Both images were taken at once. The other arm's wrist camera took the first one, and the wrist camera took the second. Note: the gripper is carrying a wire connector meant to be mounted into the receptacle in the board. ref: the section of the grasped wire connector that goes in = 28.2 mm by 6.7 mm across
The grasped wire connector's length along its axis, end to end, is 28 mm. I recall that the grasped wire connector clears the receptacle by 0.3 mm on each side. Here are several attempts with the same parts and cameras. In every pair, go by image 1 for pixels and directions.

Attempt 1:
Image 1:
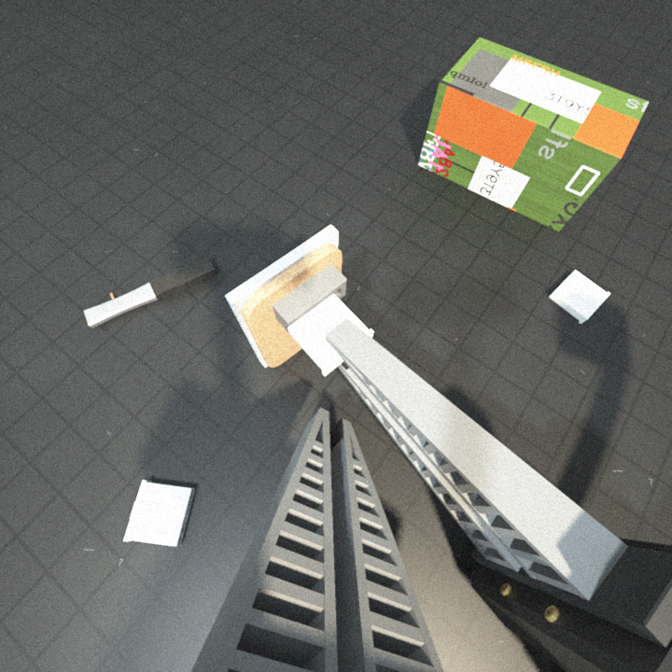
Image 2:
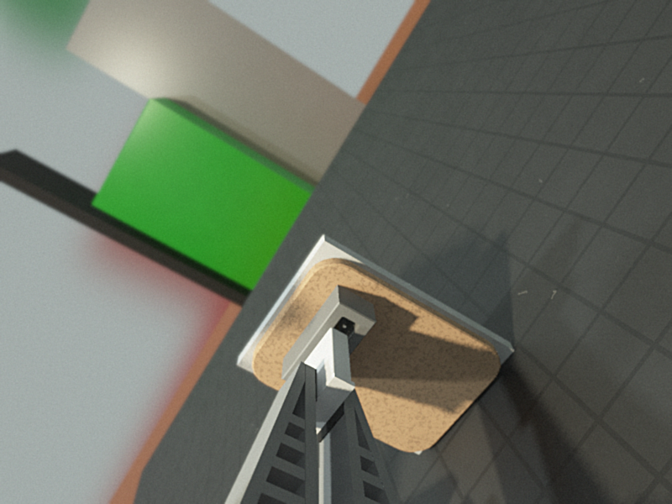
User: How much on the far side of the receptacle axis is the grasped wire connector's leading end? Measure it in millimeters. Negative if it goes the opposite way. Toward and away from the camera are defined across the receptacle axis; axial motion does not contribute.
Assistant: -2.6

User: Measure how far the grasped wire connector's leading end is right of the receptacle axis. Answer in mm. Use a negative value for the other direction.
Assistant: -4.3

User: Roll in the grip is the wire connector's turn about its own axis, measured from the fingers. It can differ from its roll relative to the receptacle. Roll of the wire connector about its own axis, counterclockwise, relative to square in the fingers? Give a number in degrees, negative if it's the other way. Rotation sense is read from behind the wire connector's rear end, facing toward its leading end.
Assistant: 0

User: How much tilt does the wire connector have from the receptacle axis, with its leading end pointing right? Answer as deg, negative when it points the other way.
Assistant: 0
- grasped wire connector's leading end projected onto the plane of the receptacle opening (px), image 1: (310, 312)
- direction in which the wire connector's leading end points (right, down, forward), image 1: [-0.65, -0.70, 0.29]
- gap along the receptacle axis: 0.5 mm

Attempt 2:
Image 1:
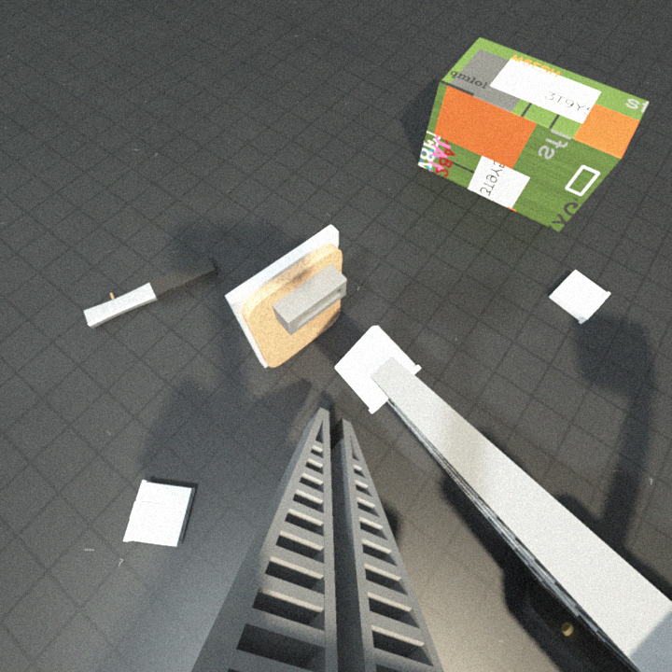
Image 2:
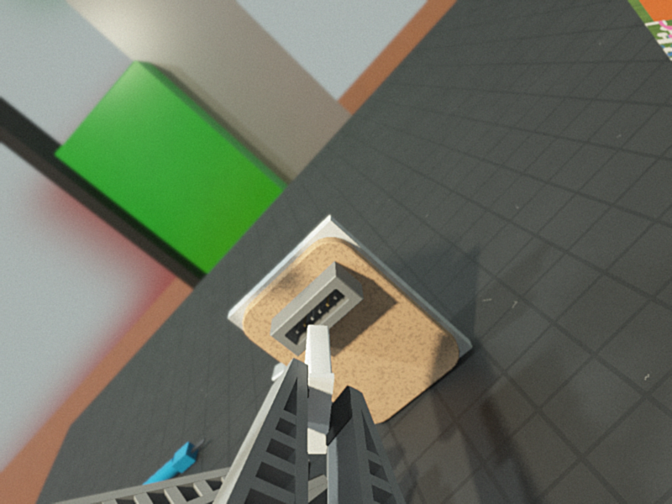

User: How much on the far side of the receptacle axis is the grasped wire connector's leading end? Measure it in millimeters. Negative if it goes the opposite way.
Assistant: -0.3

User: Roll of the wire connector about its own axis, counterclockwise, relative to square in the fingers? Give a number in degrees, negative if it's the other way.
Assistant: 28

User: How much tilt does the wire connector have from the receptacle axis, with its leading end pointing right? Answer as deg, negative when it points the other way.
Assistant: 1
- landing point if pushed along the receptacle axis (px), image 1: (318, 307)
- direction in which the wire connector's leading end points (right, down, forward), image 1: [-0.65, -0.72, 0.25]
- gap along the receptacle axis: 26.9 mm

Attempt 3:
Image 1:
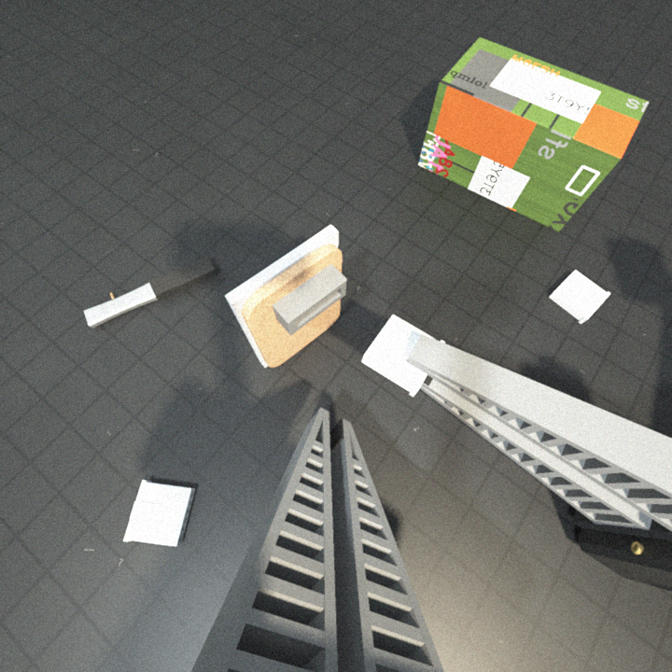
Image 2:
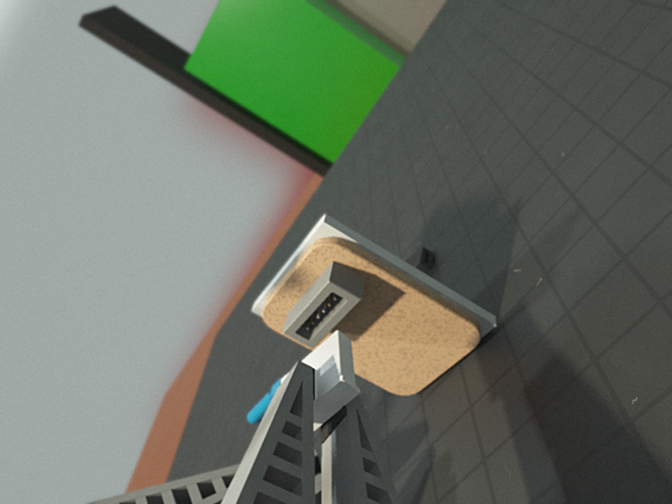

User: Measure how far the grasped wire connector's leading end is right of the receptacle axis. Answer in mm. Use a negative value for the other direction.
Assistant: 10.4

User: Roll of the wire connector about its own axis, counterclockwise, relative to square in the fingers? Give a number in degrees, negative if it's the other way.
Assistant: -11

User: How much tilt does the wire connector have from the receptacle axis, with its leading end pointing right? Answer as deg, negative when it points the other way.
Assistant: -15
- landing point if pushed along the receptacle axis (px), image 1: (334, 293)
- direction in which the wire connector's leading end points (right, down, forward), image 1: [-0.84, -0.51, 0.18]
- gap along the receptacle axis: 30.7 mm

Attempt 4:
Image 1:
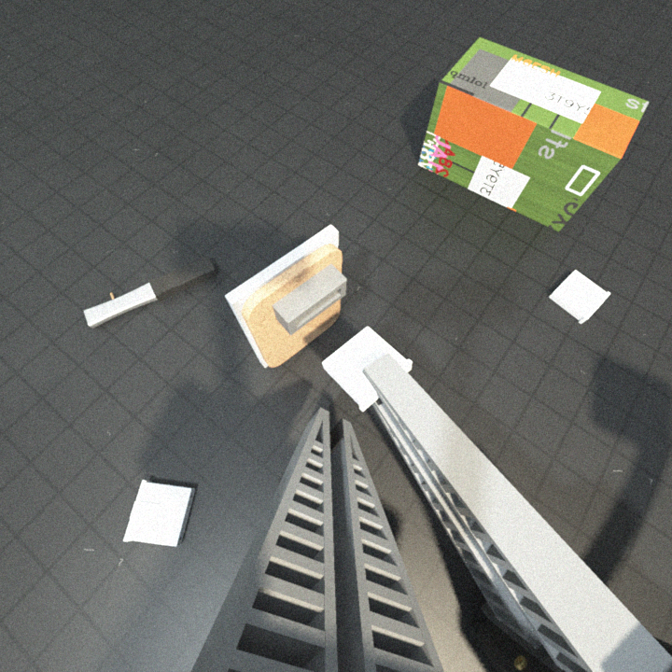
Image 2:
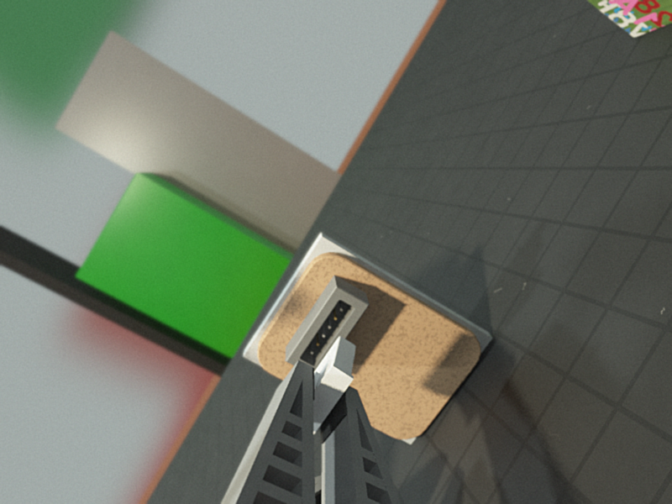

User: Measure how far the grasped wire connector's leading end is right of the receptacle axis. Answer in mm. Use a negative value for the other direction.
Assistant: -3.4

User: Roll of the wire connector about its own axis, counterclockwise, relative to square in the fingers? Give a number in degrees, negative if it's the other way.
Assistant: 0
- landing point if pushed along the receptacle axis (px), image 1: (313, 312)
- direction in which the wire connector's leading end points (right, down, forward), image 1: [-0.65, -0.61, 0.46]
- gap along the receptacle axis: 24.1 mm

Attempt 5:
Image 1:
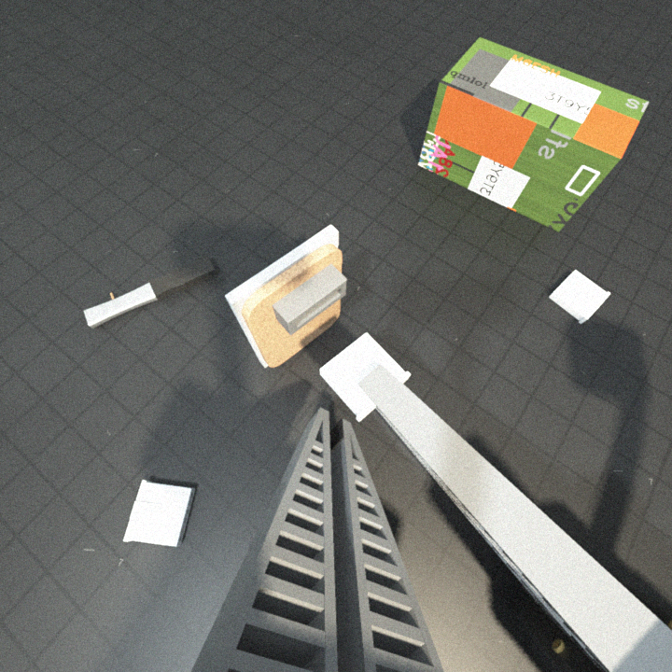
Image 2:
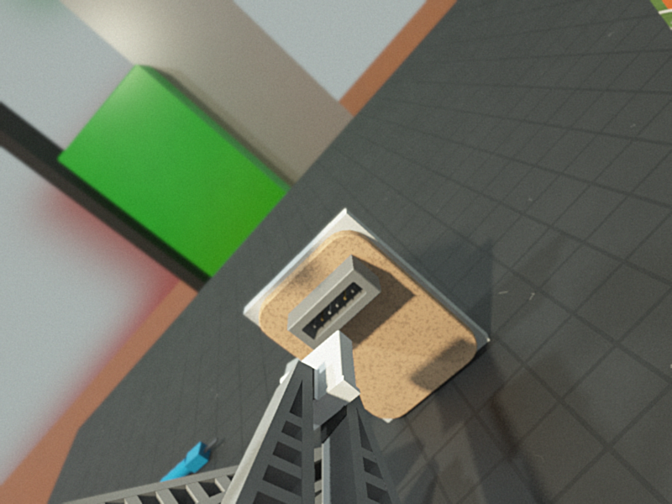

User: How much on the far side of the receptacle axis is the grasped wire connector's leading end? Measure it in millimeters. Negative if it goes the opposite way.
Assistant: -4.6

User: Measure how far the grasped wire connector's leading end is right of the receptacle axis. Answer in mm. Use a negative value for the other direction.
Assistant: -6.1

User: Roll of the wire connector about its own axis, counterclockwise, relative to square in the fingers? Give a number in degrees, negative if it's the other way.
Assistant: -12

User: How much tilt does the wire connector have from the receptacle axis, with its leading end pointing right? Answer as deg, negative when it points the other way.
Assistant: 0
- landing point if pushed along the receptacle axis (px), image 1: (307, 313)
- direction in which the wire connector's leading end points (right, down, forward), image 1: [-0.65, -0.70, 0.29]
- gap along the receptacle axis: 26.3 mm
